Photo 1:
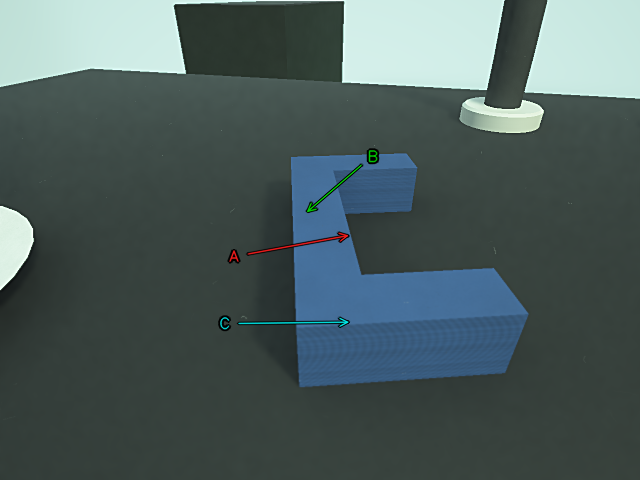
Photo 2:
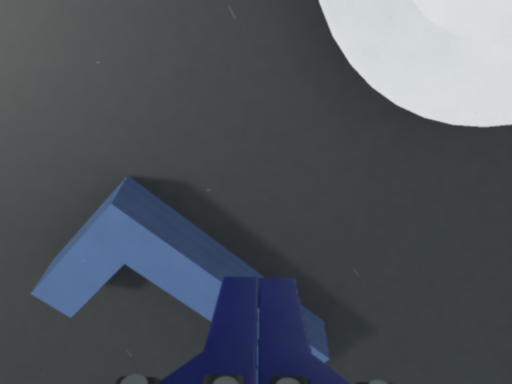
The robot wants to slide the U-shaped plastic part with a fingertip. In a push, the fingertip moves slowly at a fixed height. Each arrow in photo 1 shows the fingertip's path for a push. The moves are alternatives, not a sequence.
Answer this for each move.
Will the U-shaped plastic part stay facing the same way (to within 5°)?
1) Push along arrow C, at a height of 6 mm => No.
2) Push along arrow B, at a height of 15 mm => No.
